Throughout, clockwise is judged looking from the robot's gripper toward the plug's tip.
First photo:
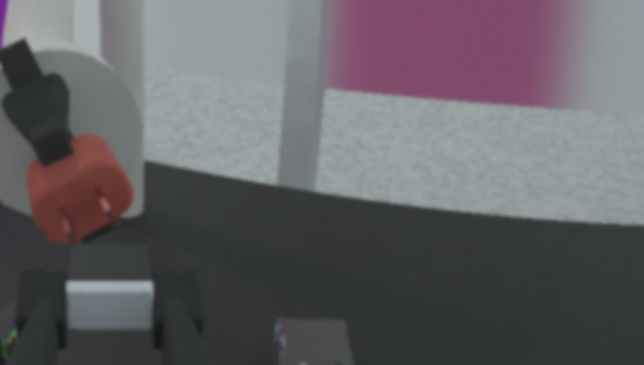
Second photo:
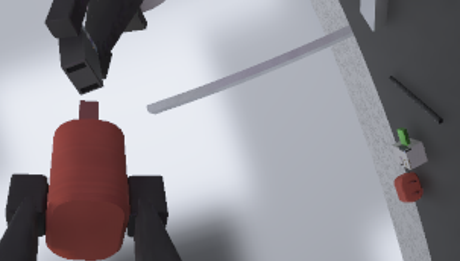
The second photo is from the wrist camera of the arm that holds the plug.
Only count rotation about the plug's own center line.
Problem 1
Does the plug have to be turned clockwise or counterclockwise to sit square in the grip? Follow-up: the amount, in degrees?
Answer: 4 deg counterclockwise
